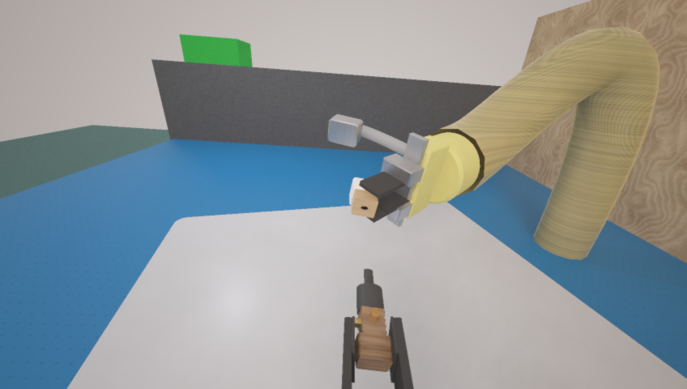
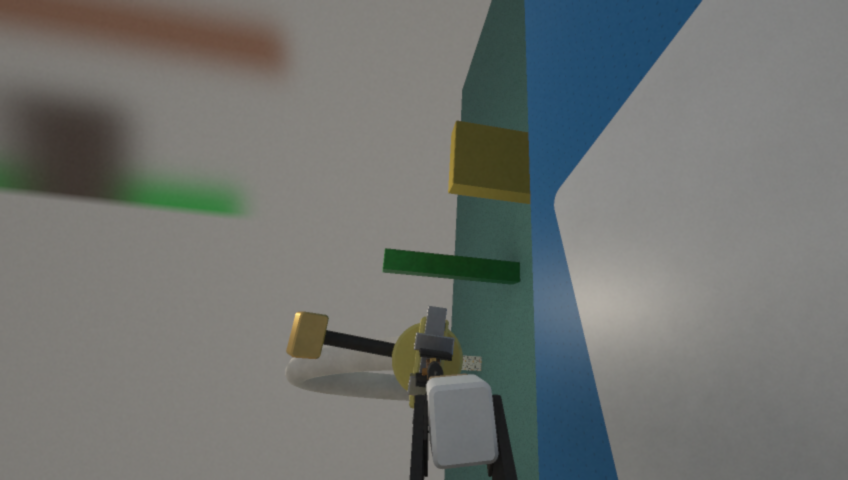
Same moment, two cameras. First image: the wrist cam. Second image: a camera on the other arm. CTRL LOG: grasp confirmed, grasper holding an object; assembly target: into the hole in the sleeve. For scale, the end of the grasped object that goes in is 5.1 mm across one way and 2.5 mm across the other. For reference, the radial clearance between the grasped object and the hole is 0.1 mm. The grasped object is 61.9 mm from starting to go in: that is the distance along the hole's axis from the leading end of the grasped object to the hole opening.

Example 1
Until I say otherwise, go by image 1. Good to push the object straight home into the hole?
Yes. It's lined up and straight, so push it straight in.
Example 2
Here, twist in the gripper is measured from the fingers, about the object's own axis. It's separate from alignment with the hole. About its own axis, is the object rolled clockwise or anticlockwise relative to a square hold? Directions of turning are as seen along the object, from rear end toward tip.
clockwise
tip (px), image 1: (368, 270)
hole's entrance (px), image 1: (364, 208)
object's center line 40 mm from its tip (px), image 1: (372, 345)
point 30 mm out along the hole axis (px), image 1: (365, 233)
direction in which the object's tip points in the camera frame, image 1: [0.01, -0.50, 0.86]
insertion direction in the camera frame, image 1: [0.01, -0.50, 0.86]
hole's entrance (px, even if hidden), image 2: (450, 400)
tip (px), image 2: (437, 377)
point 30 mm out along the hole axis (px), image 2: (442, 387)
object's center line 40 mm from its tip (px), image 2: (432, 369)
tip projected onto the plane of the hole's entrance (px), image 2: (450, 400)
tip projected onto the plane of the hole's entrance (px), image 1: (364, 207)
